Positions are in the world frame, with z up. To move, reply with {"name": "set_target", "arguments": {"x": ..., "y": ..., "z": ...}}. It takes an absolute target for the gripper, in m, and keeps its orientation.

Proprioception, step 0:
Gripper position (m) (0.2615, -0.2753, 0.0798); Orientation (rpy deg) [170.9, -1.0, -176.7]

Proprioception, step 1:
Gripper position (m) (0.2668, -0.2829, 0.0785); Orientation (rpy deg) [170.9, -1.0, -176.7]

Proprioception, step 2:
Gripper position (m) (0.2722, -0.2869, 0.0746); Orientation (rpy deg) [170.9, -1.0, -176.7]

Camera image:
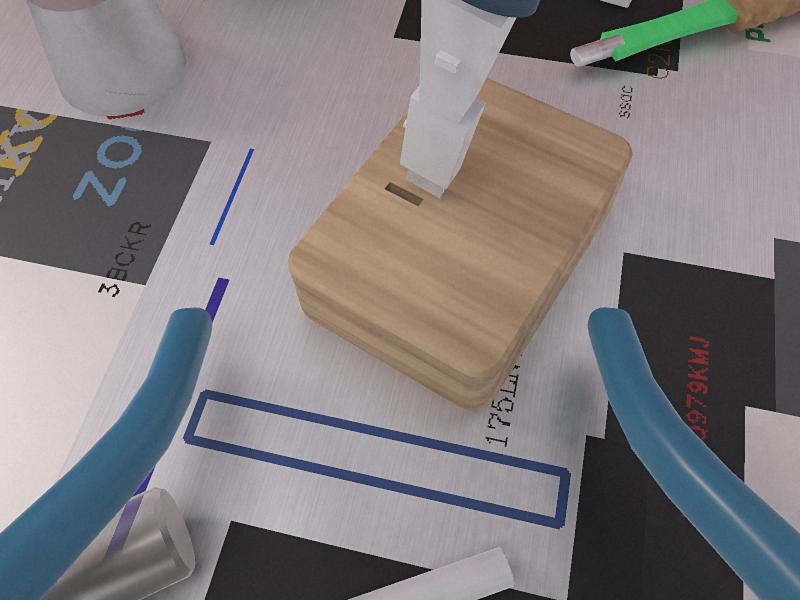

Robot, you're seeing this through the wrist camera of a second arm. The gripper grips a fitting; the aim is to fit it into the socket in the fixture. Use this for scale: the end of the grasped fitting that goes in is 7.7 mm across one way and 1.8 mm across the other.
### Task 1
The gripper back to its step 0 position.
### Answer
{"name": "set_target", "arguments": {"x": 0.2615, "y": -0.2753, "z": 0.0798}}

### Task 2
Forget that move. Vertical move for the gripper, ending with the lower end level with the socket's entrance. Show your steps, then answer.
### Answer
Now at (0.2722, -0.2869, 0.0746)
Move by (0.0000, 0.0000, -0.0013)
x: 0.2722 + 0.0000 = 0.2722
y: -0.2869 + 0.0000 = -0.2869
z: 0.0746 - 0.0013 = 0.0733
Answer: {"name": "set_target", "arguments": {"x": 0.2722, "y": -0.2869, "z": 0.0733}}
